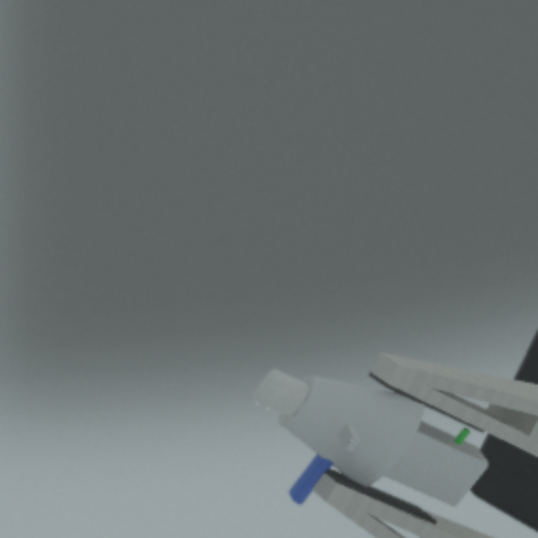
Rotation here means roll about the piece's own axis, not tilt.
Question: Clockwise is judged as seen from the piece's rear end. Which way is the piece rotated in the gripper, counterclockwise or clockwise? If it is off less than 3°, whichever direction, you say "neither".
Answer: counterclockwise
